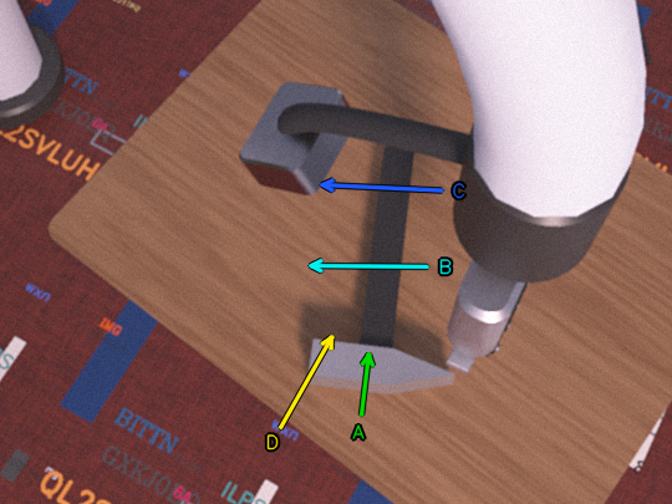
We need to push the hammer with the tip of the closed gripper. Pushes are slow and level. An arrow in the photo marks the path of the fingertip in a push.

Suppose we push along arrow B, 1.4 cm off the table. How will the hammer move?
It slides, and turns counterclockwise by about 50° (seen from above).
